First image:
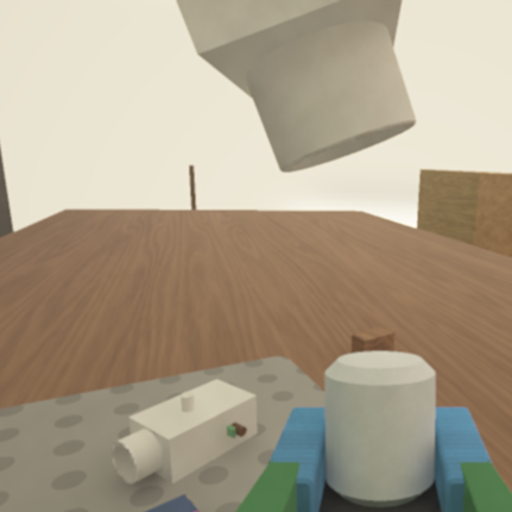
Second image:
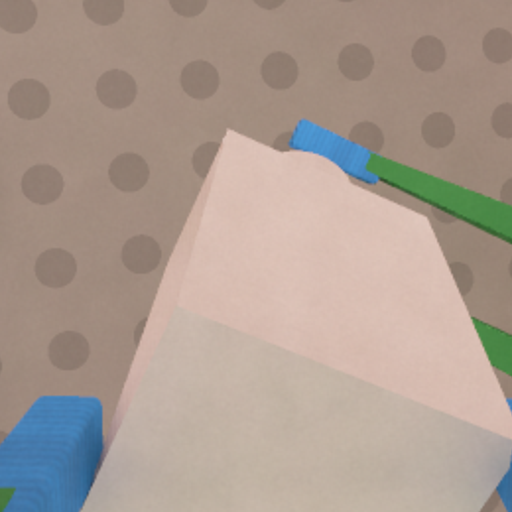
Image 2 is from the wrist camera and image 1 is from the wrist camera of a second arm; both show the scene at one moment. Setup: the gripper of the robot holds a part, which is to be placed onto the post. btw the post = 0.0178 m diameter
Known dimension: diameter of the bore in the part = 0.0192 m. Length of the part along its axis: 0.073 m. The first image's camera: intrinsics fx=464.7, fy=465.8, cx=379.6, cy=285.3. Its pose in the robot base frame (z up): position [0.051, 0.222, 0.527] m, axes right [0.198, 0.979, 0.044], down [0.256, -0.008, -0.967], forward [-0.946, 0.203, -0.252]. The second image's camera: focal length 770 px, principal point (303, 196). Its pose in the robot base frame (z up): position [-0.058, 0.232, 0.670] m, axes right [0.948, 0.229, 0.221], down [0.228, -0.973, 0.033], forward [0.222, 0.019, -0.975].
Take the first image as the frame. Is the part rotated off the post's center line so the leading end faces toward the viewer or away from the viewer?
away
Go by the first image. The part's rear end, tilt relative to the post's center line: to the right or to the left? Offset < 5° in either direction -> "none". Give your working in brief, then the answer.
Leading end at (349, 148)
20 mm back along its center line: (304, 20)
If it were straight, that would be at (348, 22)
The difference has a component of 43.2 px to the left
At about 6.42 px/mm, that's 43.2 / 6.42 = 6.7 mm
Its rear end leans asin(6.7 / 20) = 20° that way, so its leading end points to the right
So: left
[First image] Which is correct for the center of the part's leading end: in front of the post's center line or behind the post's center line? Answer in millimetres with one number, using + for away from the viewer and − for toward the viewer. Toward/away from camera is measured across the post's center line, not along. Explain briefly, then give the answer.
Leading end at (349, 148), post at (380, 359)
Gap along the axis ≈ 33.9 mm
Pushed straight on, it lands at (349, 357)
Its miss has a component of 1.3 px away from the viewer
Scale that way ≈ 1.2 px/mm
Offset = 1.3 / 1.2 = 1.1 mm
So: 1.1
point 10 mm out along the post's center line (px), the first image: (380, 297)
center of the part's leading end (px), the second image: (295, 209)
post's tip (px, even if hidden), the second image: (308, 191)
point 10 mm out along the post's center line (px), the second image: (309, 190)
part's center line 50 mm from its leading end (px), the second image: (297, 354)
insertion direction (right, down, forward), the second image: [-0.01, 0.02, 1.00]
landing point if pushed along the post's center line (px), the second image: (296, 209)
